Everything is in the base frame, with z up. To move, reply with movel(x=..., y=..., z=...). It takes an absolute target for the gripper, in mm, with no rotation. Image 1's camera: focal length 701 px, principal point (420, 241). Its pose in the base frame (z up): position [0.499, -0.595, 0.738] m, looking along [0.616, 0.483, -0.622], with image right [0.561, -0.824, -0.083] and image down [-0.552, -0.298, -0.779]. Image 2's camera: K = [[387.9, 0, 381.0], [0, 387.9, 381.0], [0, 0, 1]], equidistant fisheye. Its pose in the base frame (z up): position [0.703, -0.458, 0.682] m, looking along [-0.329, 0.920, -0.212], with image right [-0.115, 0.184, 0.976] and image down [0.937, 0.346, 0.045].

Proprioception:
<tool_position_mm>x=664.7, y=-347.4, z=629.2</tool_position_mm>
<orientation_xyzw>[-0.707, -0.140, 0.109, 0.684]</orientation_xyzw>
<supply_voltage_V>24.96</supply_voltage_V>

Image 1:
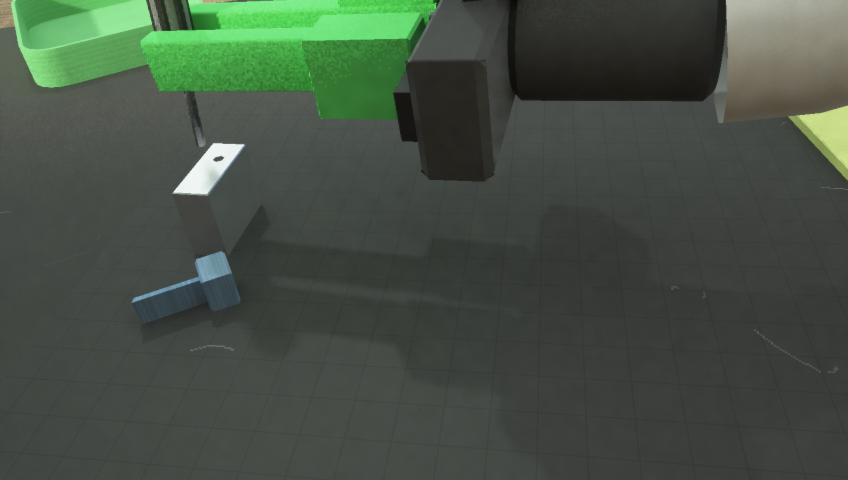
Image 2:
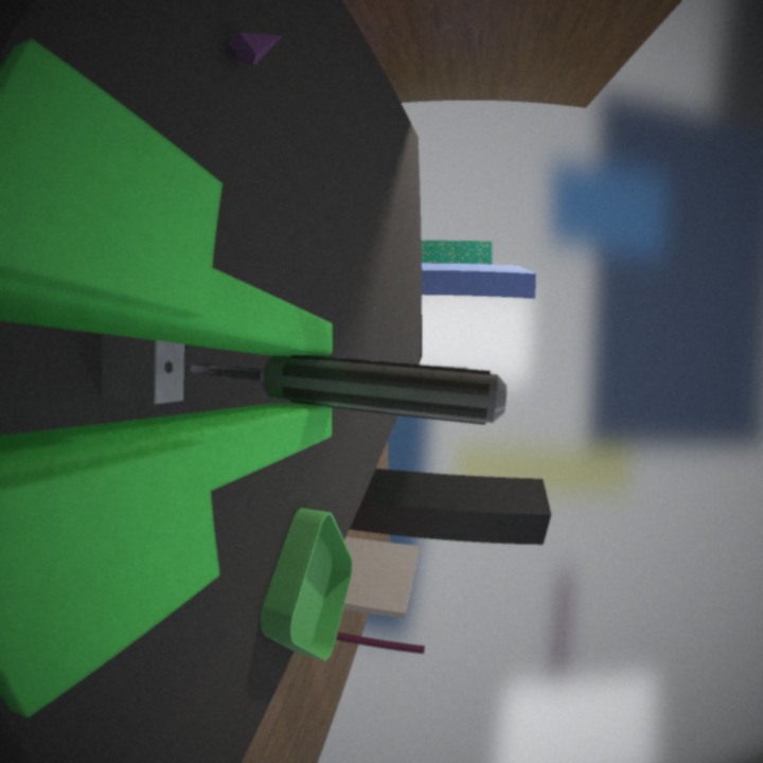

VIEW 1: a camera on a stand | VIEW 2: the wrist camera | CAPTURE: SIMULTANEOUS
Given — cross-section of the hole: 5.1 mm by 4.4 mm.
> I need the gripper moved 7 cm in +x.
movel(x=734.7, y=-347.4, z=629.2)

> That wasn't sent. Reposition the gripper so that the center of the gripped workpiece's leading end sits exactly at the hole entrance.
movel(x=667.0, y=-353.7, z=622.6)
